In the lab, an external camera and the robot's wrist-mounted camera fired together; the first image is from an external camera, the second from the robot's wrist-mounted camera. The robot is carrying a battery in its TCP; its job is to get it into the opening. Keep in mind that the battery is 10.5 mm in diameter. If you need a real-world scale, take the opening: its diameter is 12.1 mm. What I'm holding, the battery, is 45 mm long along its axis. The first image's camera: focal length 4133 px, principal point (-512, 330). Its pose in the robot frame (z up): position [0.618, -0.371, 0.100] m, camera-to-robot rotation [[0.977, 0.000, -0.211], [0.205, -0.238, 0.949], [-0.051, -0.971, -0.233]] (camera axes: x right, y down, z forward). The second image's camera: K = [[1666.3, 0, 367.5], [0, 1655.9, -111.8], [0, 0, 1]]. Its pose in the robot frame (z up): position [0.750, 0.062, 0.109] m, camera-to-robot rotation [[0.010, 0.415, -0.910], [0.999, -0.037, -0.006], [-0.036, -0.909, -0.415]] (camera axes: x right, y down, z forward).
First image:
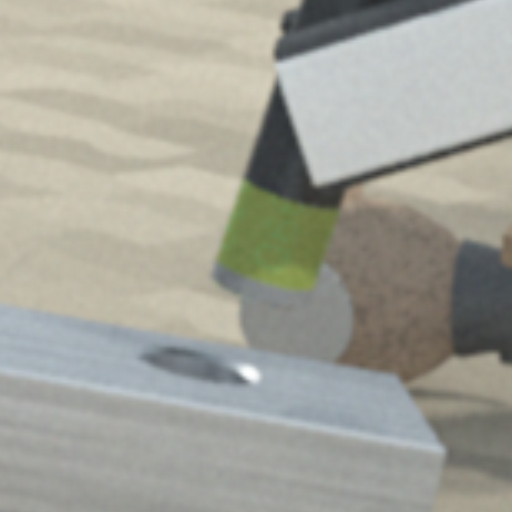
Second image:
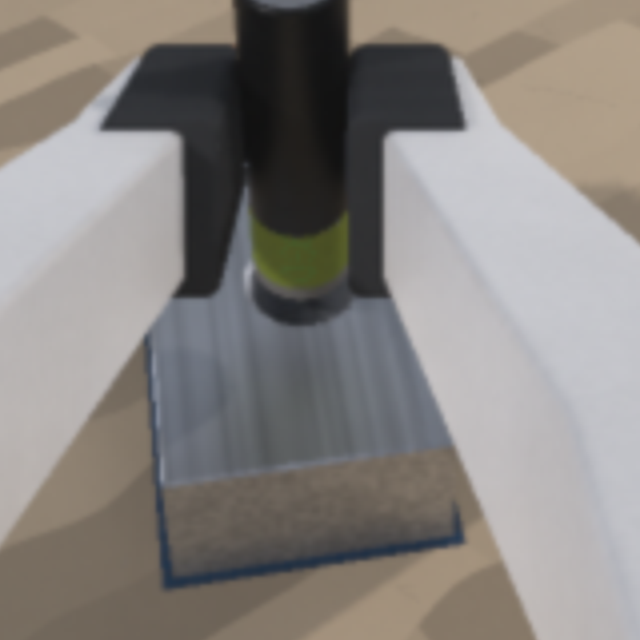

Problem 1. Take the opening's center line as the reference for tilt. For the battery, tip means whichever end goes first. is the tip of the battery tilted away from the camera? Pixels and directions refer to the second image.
yes
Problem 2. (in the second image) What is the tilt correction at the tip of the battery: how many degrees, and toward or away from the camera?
5° toward the camera
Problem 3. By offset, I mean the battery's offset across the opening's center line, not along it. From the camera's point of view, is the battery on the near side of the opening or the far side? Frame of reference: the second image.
The near side.
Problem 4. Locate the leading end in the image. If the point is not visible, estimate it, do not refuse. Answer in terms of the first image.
(258, 293)
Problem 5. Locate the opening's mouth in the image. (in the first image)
(196, 364)
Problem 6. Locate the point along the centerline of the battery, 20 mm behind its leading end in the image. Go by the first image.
(318, 112)
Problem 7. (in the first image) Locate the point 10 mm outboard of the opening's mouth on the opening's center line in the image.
(216, 273)
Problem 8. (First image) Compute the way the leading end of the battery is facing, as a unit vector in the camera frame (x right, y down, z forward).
[-0.26, 0.93, 0.25]
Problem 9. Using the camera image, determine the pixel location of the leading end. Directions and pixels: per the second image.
(302, 259)
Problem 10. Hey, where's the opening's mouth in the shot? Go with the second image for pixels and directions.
(303, 279)
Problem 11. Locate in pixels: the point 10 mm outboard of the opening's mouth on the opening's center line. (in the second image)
(301, 218)
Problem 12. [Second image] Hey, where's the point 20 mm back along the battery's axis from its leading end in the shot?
(297, 140)
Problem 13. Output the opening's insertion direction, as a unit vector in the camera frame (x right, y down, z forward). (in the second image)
[0.00, 0.80, 0.60]
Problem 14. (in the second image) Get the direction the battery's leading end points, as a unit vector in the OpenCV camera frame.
[0.00, 0.74, 0.67]
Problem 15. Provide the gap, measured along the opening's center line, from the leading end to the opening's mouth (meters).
0.0088
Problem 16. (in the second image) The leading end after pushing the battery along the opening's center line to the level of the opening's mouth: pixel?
(304, 312)
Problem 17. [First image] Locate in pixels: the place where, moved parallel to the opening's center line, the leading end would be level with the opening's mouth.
(240, 374)
